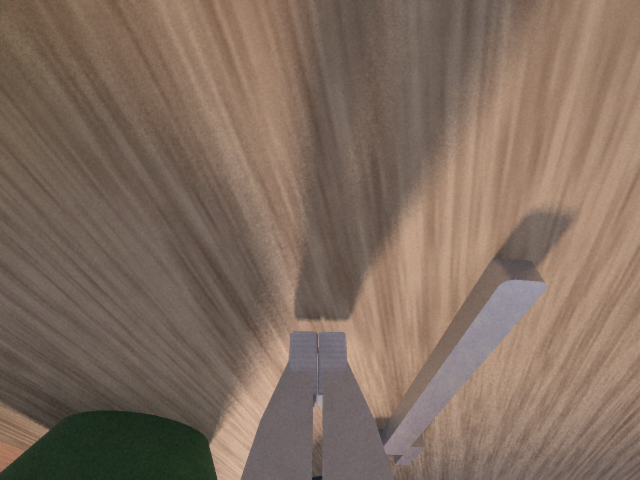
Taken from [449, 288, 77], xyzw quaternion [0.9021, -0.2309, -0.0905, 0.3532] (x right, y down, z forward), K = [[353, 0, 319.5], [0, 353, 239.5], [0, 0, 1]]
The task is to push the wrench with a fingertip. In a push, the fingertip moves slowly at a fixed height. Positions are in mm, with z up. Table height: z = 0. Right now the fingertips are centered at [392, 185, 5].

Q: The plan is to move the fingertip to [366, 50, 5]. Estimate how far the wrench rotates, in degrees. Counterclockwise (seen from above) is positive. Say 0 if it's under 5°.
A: 12
